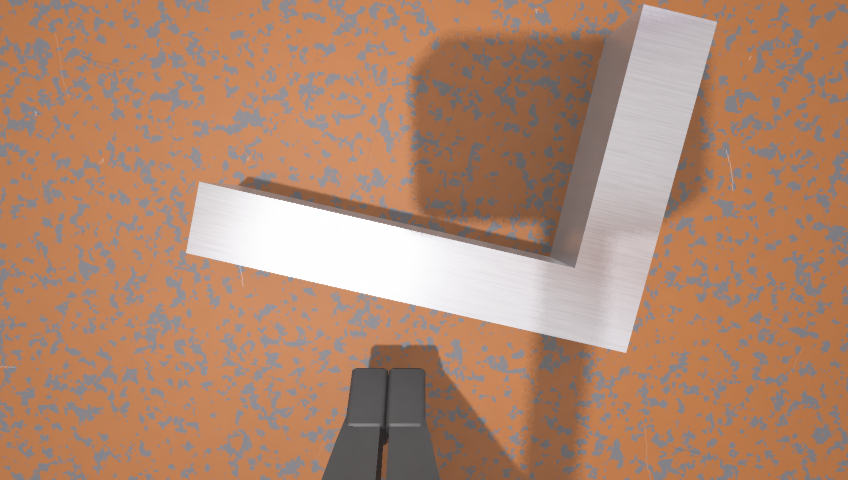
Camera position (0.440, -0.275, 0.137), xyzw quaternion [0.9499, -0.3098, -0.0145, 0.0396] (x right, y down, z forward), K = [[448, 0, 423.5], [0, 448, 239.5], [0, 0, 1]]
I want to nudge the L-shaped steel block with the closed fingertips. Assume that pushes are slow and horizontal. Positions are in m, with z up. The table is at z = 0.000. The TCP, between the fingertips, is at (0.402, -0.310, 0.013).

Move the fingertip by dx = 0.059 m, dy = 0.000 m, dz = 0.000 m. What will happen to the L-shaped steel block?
It slides, and turns counterclockwise by about 15° (seen from above).

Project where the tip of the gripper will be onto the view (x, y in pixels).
(561, 257)

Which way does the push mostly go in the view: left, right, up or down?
right
